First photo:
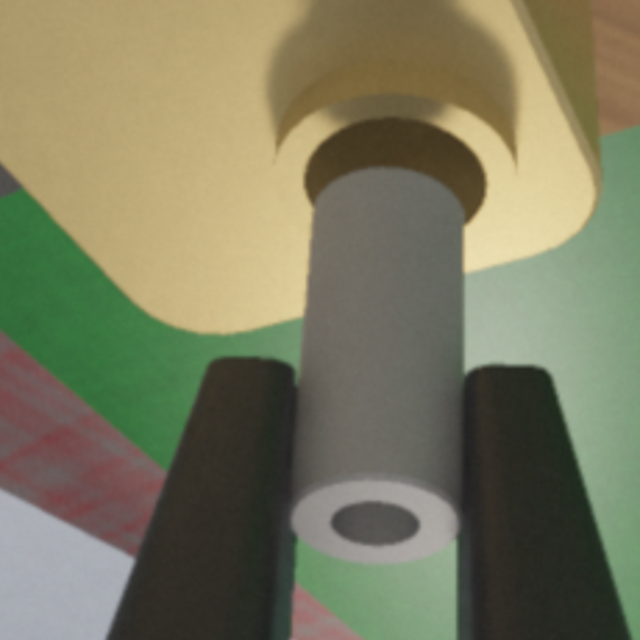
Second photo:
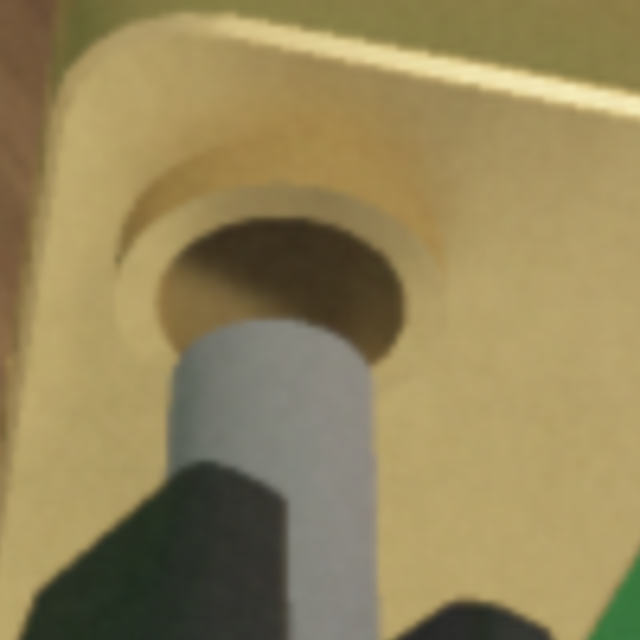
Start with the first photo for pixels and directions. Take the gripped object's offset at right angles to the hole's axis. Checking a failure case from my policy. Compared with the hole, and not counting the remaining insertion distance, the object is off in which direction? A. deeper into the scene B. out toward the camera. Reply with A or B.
B
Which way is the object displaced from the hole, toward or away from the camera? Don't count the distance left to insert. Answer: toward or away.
toward
